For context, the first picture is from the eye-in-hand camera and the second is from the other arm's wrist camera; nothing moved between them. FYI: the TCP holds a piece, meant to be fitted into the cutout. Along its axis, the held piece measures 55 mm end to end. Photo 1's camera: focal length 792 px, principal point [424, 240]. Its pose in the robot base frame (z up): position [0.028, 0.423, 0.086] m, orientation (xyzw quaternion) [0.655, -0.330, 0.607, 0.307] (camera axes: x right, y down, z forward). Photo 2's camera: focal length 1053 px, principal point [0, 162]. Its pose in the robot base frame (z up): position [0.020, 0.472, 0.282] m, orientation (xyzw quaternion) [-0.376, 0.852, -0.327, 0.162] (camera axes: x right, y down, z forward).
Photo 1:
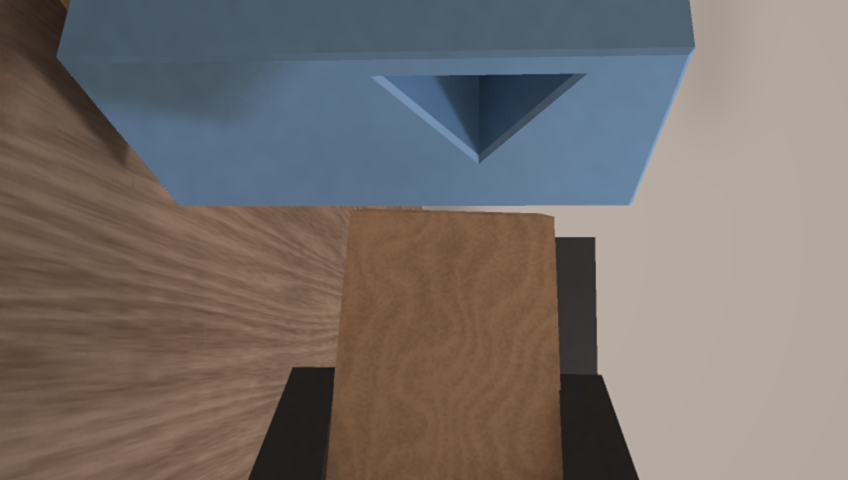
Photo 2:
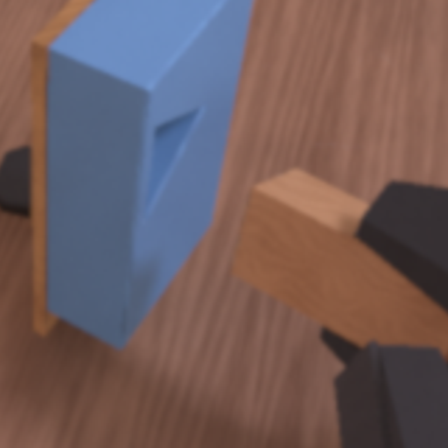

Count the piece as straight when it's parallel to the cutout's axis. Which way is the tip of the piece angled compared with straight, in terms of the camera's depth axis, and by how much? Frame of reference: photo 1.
Away from the camera, 4°
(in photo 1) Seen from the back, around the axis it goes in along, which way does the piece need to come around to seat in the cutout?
Counterclockwise
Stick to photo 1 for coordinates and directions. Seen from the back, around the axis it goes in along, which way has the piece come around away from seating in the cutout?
Clockwise
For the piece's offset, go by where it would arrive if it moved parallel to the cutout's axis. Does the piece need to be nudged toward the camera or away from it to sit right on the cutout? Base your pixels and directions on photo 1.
Away from it
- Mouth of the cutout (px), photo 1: [478, 108]
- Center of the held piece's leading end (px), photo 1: [451, 233]
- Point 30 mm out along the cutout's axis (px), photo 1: [477, 262]
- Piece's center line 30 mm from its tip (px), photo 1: [446, 409]
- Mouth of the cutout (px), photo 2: [169, 152]
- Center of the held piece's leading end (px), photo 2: [256, 207]
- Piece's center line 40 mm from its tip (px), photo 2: [408, 288]
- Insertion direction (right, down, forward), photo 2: [-0.82, -0.40, 0.40]
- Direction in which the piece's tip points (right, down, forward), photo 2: [-0.78, -0.45, 0.44]
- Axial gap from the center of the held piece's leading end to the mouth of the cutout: 25.3 mm
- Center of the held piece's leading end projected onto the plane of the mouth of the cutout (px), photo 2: [166, 167]
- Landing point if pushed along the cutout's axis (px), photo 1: [453, 105]
